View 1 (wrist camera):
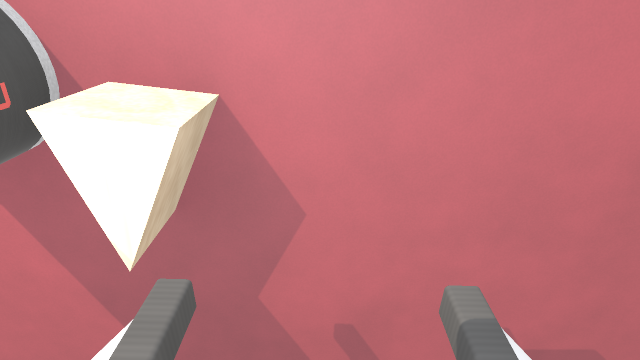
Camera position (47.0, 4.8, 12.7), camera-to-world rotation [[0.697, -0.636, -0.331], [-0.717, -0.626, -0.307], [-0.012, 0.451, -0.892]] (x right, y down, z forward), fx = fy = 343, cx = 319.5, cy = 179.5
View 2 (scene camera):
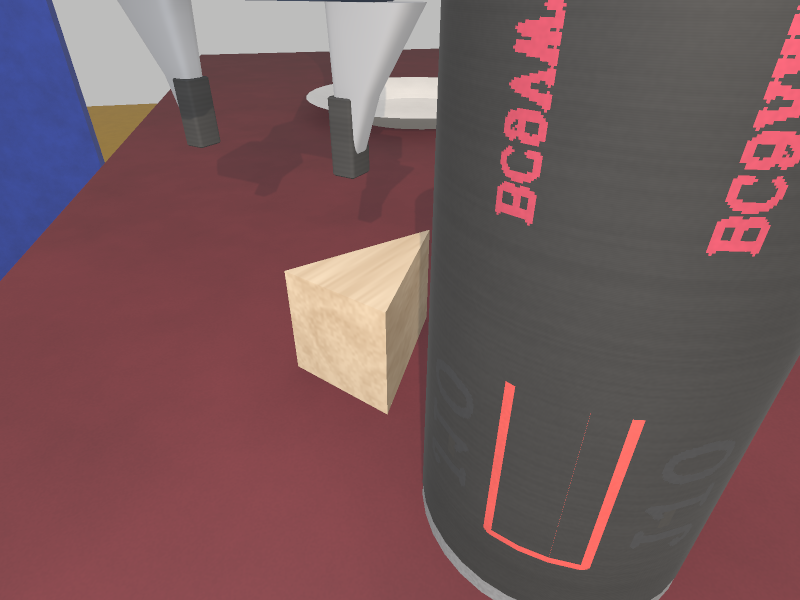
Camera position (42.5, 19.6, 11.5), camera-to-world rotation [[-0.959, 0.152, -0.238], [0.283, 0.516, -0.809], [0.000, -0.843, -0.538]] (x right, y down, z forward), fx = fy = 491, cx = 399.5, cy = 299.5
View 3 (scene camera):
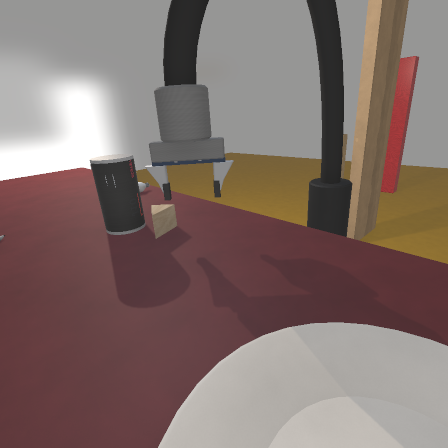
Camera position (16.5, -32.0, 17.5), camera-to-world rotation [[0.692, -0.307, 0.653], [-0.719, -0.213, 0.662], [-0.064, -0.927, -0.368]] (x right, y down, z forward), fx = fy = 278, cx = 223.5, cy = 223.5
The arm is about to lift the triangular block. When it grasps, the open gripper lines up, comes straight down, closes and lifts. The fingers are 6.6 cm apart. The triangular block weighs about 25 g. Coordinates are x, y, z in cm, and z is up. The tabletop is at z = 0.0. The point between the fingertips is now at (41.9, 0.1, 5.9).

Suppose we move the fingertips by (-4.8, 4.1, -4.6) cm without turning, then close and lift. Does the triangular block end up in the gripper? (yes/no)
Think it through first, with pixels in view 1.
Open fingertips: (78, 216) and (245, 220)
Their height above the table: 1.4 cm
Way in: clear.
The fingers overlap it by 2.5 cm from their tips.
Width at the pads: 0.6 cm
Once gripped, the pads press on it about 20° from head-on.
Weight: about 25 g
Center of mass: (145, 152), 3.1 cm horizontally from the middle of where it's gripped
The pads can hold that.
Answer: yes

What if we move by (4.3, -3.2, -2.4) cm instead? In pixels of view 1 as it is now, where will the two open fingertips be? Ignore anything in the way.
(383, 219) and (592, 224)

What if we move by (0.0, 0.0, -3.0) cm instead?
(223, 229) and (414, 233)

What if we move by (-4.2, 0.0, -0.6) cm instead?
(127, 346) and (330, 351)
